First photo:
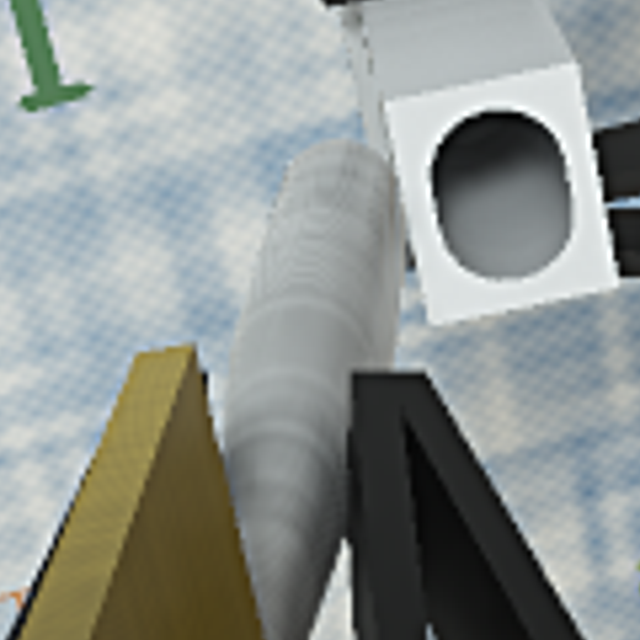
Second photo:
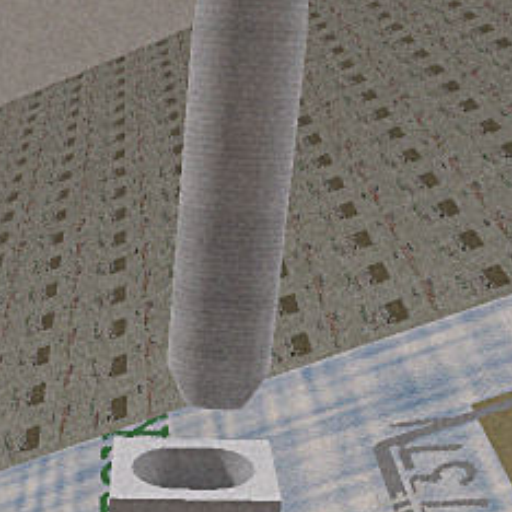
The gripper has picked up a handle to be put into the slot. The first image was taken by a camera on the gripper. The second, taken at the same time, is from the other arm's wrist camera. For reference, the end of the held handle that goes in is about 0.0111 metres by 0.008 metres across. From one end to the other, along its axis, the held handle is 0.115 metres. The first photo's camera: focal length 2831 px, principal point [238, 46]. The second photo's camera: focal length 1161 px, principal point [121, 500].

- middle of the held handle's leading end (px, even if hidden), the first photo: [348, 202]
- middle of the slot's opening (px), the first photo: [502, 195]
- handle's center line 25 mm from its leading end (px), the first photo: [323, 314]
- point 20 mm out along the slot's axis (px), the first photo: [536, 289]
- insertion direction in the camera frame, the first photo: [-0.02, -0.24, 0.97]
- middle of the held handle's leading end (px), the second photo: [215, 402]
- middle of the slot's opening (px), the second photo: [193, 467]
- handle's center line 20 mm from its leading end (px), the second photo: [232, 216]
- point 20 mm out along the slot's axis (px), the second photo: [200, 278]
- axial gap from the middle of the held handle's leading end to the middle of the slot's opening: 2.6 mm
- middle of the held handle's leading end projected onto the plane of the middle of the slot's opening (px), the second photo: [213, 424]
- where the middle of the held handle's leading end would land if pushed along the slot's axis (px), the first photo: [345, 191]

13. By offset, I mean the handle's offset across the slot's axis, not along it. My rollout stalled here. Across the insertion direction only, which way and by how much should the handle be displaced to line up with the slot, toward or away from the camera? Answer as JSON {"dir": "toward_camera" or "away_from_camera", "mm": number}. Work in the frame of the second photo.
{"dir": "toward_camera", "mm": 10.7}

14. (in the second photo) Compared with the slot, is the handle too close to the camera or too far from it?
Too far

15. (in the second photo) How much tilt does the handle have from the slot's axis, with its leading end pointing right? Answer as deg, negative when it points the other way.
-2

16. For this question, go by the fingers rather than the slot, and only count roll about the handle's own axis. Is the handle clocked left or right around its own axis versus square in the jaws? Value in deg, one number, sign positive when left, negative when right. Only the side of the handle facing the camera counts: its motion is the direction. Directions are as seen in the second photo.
-13

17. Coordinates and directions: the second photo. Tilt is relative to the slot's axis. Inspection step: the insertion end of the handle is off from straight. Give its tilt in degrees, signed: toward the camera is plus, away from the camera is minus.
6°

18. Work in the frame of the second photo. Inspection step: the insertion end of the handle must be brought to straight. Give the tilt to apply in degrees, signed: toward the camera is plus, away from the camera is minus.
-6°
